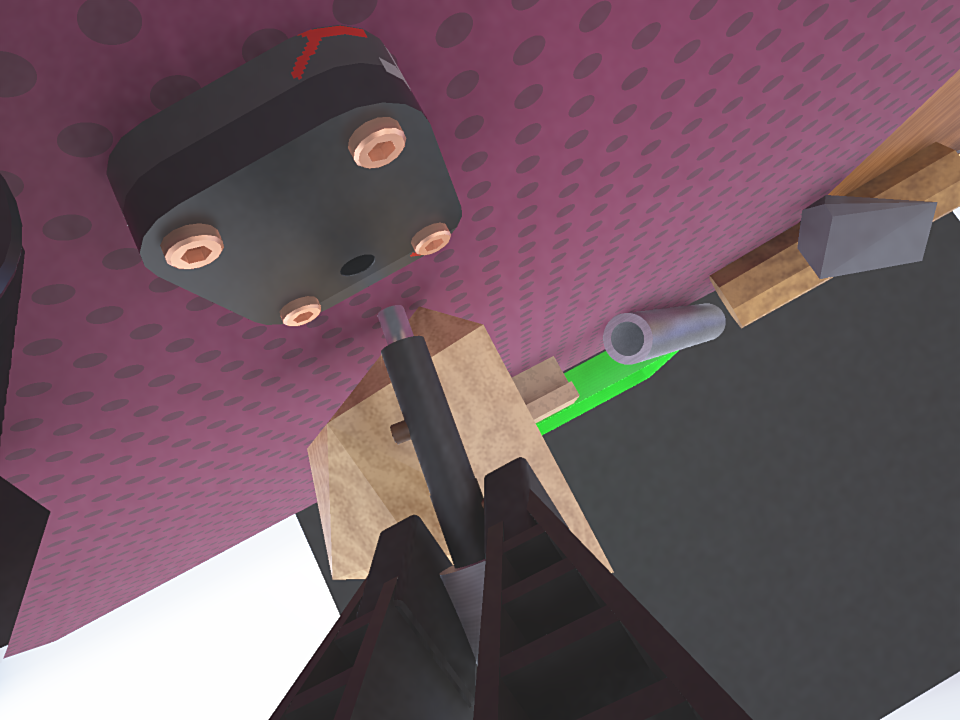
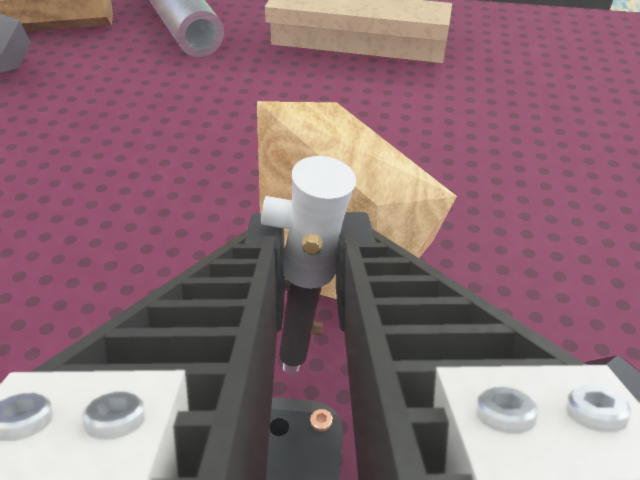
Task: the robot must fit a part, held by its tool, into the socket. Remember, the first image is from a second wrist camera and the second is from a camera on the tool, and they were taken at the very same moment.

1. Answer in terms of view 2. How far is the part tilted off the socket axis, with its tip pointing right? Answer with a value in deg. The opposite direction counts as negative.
-7
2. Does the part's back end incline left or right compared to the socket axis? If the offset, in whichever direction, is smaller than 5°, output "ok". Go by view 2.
right
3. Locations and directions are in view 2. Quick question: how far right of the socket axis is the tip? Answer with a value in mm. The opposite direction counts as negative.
3.9
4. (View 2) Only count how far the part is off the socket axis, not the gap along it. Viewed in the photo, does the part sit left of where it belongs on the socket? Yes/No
No
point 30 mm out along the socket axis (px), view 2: (273, 357)
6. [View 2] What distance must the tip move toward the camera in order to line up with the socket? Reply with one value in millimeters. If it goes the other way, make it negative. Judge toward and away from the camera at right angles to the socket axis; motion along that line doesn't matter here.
15.4
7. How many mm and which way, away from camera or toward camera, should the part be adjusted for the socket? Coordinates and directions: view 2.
15.4 mm toward the camera.
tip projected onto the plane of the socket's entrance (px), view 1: (384, 300)
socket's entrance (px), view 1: (357, 265)
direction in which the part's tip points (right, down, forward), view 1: [-0.35, -0.92, 0.19]
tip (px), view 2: (290, 367)
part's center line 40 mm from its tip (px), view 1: (479, 560)
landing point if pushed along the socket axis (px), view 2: (290, 371)
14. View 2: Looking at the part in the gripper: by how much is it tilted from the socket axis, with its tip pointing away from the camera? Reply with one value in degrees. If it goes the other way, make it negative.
1
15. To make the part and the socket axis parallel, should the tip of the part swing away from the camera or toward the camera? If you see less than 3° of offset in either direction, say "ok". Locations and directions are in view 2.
ok
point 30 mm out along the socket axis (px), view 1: (461, 469)
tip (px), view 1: (390, 310)
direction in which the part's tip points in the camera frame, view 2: [-0.13, 0.69, 0.71]
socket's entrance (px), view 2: (279, 426)
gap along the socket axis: 2.0 mm
